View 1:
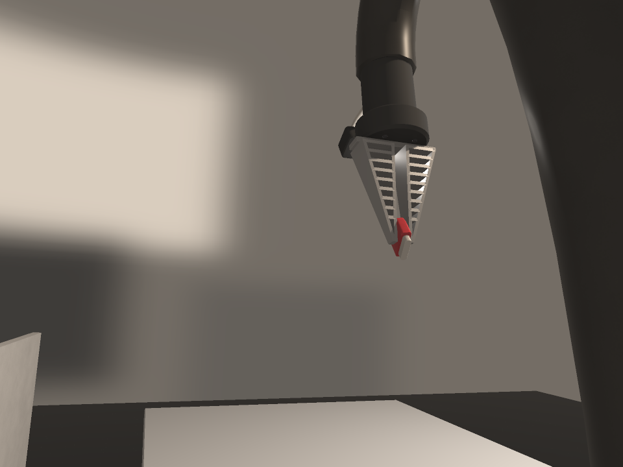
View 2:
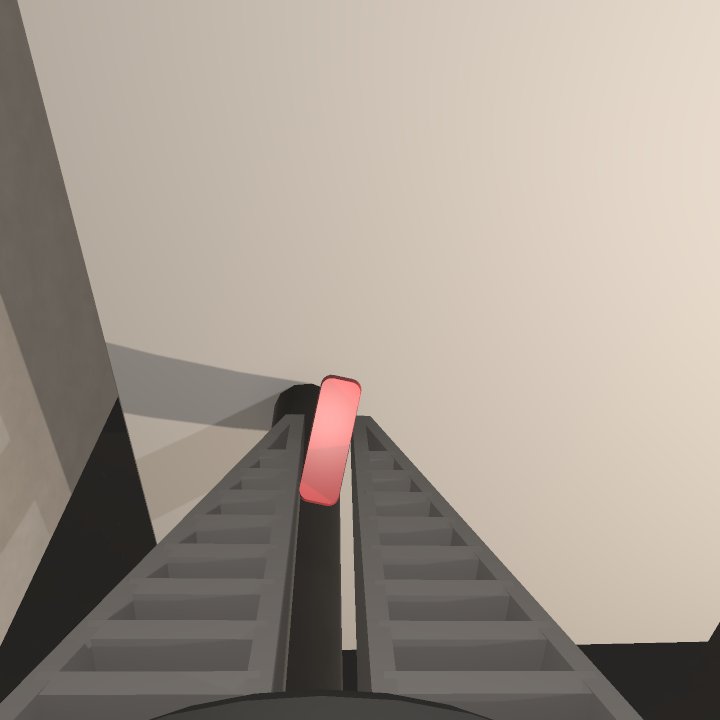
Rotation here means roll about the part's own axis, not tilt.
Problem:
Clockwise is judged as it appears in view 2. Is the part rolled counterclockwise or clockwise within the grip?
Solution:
clockwise

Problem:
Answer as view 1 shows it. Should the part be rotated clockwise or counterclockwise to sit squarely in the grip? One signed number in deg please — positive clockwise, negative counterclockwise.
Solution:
11

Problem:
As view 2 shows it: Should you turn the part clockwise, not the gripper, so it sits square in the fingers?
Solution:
no
